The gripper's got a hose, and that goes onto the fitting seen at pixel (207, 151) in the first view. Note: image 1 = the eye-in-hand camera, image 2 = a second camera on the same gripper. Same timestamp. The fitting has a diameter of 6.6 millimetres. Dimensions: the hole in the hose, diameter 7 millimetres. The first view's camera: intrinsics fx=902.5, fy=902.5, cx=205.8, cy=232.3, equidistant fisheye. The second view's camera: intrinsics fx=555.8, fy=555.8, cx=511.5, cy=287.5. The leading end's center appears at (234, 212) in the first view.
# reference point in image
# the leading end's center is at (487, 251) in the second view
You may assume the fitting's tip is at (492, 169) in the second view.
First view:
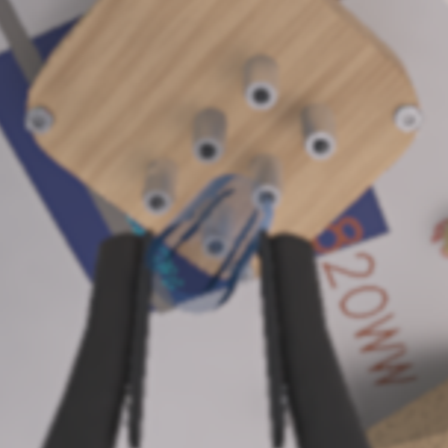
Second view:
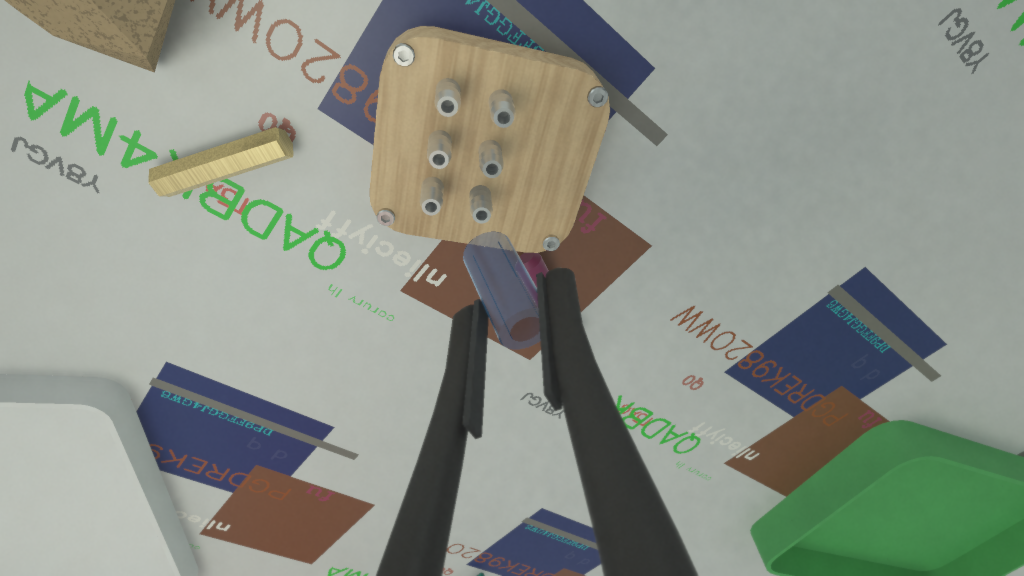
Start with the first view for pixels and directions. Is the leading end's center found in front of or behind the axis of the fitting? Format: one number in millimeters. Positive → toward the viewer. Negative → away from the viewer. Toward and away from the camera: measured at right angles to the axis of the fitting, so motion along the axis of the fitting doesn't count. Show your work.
The first view: leading end at (234, 212), fitting at (207, 151)
The second view: leading end at (487, 251), fitting at (492, 169)
Let g be the gap along the axis, d the offset away from the first view's camera, and s the offset to the right in the first view
s ≈ 5.2 mm
In the first view it looks 8.4 mm out along the axis: 0.44 g + 0.9 d - 0.03 s = 8.4
In the second view it looks 18.3 mm out along the axis: 0.42 g - 0.86 d + 0.28 s = 18.3
Solving: g = 29.8 mm, d = -5.0 mm
Answer: 5.0

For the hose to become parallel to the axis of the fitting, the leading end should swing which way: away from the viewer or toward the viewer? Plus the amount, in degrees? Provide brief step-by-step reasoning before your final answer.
Leading end at (234, 212)
20 mm back along its center line: (202, 254)
If it were straight, that would be at (230, 289)
The difference has a component of 28.6 px toward the viewer
At about 6.59 px/mm, that's 28.6 / 6.59 = 4.3 mm
Its rear end leans asin(4.3 / 20) = 12° that way, so its leading end points away from the viewer
Answer: 12° toward

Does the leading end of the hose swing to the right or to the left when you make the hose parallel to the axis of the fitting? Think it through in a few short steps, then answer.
Leading end at (234, 212)
20 mm back along its center line: (202, 254)
If it were straight, that would be at (230, 289)
The difference has a component of 30.5 px to the left
At about 7.9 px/mm, that's 30.5 / 7.9 = 3.9 mm
Its rear end leans asin(3.9 / 20) = 11° that way, so its leading end points to the right
Answer: Left
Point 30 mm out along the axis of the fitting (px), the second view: (499, 227)
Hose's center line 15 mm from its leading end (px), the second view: (509, 294)
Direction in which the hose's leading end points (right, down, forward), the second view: [-0.34, -0.66, 0.67]
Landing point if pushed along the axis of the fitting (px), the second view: (482, 191)
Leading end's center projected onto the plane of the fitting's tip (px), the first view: (238, 128)
